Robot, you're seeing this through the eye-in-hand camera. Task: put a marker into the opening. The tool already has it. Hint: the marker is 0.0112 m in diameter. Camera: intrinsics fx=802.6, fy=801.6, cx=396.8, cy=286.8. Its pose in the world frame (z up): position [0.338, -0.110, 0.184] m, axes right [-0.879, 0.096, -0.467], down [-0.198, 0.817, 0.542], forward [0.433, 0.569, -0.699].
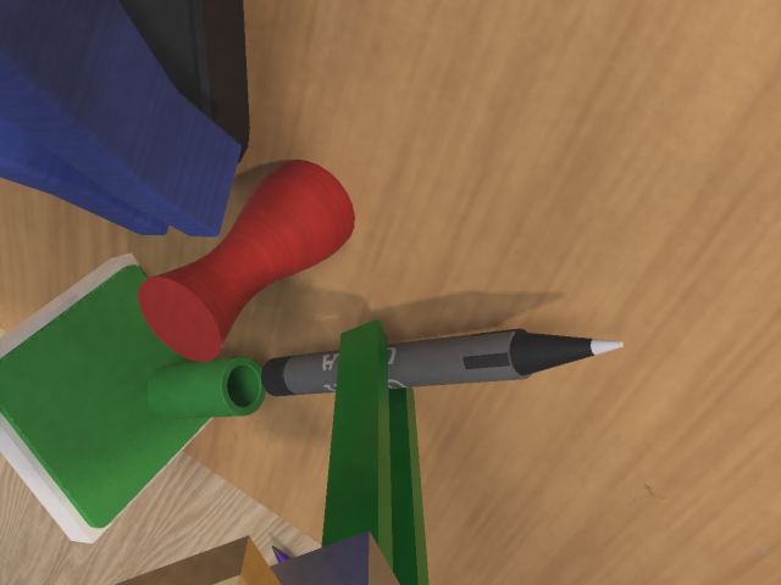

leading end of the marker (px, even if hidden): (274, 377)
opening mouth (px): (244, 385)
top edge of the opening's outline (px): (243, 365)
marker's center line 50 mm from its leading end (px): (403, 365)
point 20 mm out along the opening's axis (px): (292, 382)
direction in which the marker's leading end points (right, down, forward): [-0.74, 0.13, 0.66]
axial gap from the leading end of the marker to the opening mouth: 8.4 mm
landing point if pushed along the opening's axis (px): (254, 378)
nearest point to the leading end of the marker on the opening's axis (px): (264, 384)
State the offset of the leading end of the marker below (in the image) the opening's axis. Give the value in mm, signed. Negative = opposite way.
-1.8
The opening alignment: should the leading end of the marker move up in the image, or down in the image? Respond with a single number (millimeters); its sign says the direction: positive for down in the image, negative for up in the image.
1.8
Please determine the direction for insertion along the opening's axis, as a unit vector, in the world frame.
[0.93, 0.38, 0.00]
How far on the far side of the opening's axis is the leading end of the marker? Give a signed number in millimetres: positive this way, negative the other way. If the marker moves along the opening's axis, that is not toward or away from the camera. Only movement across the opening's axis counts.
4.1
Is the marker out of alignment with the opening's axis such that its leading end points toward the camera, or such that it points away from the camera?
away
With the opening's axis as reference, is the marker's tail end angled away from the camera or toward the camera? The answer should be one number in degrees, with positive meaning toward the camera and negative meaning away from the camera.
3
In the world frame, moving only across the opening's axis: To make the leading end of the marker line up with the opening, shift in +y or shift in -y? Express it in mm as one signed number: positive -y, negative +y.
0.8
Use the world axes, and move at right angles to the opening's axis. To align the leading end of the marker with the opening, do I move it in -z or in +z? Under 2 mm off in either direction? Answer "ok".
+z
